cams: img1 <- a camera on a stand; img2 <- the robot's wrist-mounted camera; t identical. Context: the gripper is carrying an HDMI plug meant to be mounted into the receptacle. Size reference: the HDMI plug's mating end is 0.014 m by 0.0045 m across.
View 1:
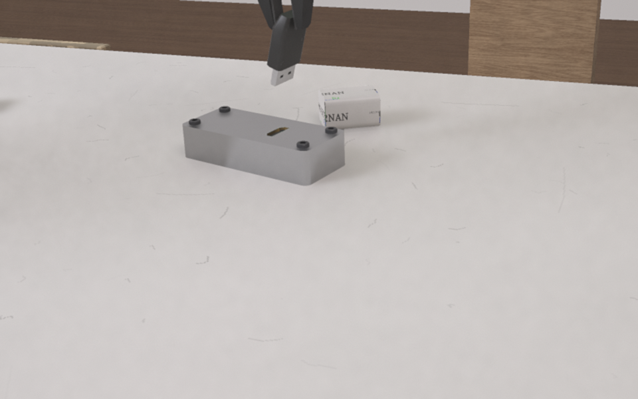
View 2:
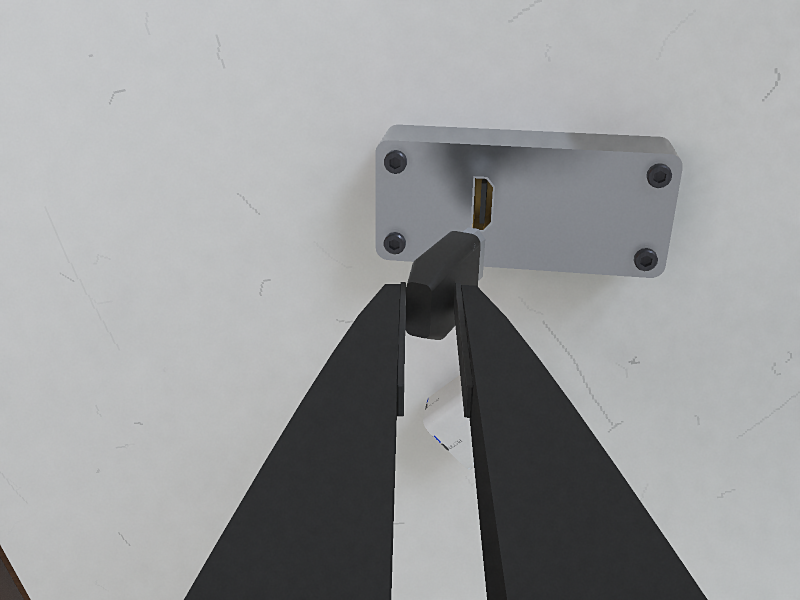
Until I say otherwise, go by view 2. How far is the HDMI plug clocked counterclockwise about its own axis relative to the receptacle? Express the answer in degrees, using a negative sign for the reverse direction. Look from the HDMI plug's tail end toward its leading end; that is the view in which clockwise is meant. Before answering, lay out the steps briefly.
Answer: Across its leading end, its midline runs from (466, 254) to (484, 257)
Matched to the receptacle, that would run from (466, 254) to (484, 257)
So it's rolled about 0°
Answer: 0
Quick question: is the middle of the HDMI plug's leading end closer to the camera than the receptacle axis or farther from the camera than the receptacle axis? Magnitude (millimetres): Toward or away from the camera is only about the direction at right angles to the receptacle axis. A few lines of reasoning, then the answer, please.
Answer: View 2: leading end at (475, 256), receptacle at (482, 204)
View 1: leading end at (280, 80), receptacle at (276, 131)
Let g be the gap along the axis, d the offset away from view 2's camera, and s the offset to the right in view 2
s ≈ 0.2 mm
In view 2 it looks 12.4 mm out along the axis: 0.33 g + 0.94 d = 12.4
In view 1 it looks 24.0 mm out along the axis: 0.94 g + 0.24 d + 0.23 s = 24.0
Solving: g = 24.3 mm, d = 4.7 mm
Answer: 4.7 mm farther
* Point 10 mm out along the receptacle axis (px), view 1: (275, 111)
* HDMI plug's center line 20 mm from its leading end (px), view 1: (287, 42)
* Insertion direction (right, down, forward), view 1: [0.03, 0.92, 0.40]
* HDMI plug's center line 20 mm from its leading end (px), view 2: (444, 285)
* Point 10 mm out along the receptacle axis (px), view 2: (480, 217)
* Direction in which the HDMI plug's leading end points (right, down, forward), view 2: [0.42, -0.37, 0.83]
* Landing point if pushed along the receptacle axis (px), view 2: (480, 221)
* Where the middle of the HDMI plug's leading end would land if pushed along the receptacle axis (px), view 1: (283, 128)
